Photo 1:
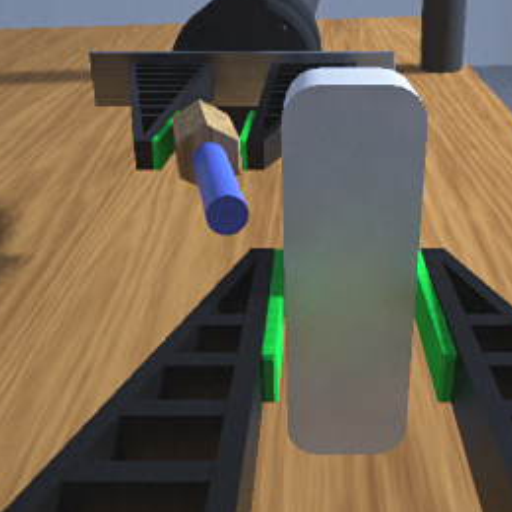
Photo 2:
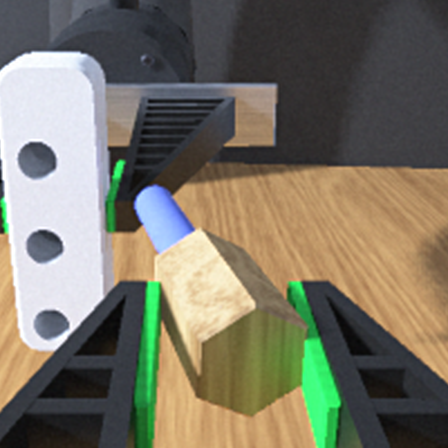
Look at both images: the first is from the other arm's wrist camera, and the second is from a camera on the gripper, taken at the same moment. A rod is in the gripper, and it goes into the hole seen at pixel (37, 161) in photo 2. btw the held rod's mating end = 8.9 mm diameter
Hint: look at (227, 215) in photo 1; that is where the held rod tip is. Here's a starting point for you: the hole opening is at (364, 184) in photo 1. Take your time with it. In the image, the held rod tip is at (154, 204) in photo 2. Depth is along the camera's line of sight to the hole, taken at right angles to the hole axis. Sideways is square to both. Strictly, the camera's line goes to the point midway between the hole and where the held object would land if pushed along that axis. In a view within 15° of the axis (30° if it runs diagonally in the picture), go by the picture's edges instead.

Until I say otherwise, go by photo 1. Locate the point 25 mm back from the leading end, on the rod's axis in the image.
(215, 178)
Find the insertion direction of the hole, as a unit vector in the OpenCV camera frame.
[0.00, 0.40, -0.92]
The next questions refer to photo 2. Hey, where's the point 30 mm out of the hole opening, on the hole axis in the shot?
(8, 202)
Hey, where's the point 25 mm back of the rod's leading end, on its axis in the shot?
(178, 243)
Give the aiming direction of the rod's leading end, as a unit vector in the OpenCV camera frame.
[-0.23, -0.39, 0.89]
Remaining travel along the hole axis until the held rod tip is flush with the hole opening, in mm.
5.8 mm
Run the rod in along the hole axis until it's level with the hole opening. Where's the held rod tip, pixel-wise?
(155, 196)
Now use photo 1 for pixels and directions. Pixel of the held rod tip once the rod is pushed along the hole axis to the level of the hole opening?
(223, 226)
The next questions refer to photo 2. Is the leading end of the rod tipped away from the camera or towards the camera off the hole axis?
Away
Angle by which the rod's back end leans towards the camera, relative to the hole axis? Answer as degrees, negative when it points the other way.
5.4
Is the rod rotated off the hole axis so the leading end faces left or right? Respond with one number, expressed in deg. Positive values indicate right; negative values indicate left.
-12.5
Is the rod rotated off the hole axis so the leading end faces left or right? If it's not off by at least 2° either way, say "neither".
Left
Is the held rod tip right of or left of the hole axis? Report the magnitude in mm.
28.9 mm right
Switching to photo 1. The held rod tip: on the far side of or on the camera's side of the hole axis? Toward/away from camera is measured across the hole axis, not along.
Far side
